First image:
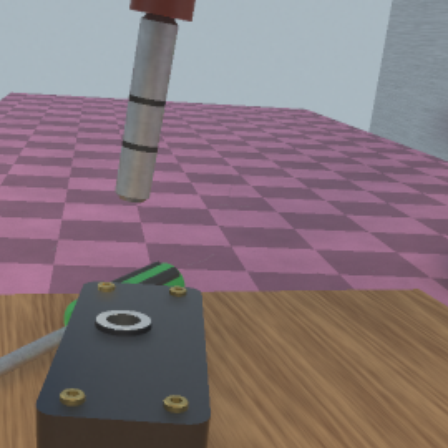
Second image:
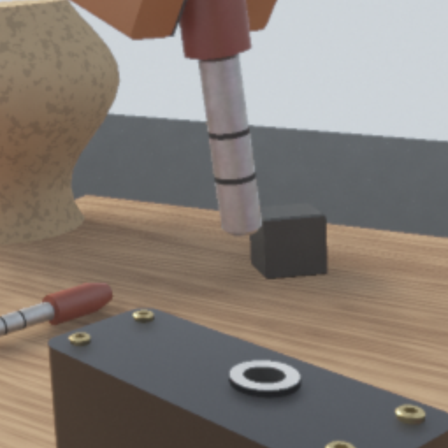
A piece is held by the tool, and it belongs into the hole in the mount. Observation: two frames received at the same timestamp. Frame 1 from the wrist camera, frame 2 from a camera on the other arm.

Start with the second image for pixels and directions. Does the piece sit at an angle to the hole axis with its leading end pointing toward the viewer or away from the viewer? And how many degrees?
5° away
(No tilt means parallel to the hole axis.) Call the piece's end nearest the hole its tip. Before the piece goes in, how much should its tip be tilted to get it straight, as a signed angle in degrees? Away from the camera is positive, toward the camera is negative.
-5°
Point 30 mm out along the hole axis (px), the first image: (129, 163)
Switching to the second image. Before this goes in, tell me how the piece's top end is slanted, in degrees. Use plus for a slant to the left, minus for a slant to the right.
+5°
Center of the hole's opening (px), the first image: (123, 319)
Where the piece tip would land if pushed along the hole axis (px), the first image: (126, 324)
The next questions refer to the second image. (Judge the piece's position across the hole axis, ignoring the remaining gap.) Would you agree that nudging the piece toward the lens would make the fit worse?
No
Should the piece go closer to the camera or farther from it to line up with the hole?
Closer
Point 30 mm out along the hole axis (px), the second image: (256, 197)
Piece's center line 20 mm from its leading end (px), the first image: (150, 81)
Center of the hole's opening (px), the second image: (264, 375)
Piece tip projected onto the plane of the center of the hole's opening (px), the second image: (248, 371)
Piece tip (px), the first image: (131, 199)
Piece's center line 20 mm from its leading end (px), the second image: (226, 113)
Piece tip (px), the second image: (242, 231)
